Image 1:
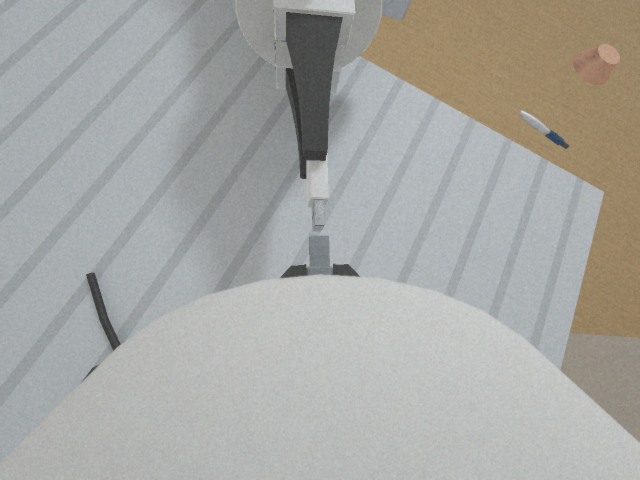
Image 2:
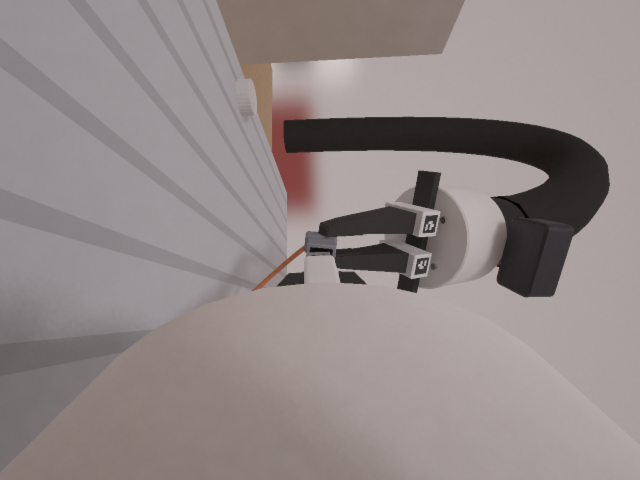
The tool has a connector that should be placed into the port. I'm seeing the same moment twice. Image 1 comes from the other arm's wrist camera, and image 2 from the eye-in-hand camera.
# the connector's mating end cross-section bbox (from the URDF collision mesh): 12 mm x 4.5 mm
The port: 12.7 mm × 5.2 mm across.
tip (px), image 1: [318, 228]
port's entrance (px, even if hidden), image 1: [319, 239]
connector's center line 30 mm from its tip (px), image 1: [316, 167]
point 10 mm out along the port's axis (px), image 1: [318, 217]
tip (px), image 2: [318, 256]
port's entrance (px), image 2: [321, 252]
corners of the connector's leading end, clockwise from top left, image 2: [306, 252], [329, 251], [329, 259], [307, 260]
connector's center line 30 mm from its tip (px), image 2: [321, 278]
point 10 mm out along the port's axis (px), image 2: [321, 258]
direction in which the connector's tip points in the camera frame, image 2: [-0.04, -0.27, 0.96]
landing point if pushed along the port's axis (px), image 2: [318, 252]
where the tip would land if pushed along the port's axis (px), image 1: [318, 240]

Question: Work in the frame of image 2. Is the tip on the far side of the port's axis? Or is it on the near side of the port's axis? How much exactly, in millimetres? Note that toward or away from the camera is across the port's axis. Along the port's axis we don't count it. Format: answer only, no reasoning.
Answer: far side, 0.1 mm

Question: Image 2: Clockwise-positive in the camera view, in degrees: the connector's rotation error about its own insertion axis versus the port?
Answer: -7°

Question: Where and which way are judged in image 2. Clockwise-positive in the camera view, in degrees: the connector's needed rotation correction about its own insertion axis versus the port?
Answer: 7°

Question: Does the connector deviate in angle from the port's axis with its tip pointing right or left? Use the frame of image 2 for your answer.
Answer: left

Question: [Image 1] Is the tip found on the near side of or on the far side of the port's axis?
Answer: far side

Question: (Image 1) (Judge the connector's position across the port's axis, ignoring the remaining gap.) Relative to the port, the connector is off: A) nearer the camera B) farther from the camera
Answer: B
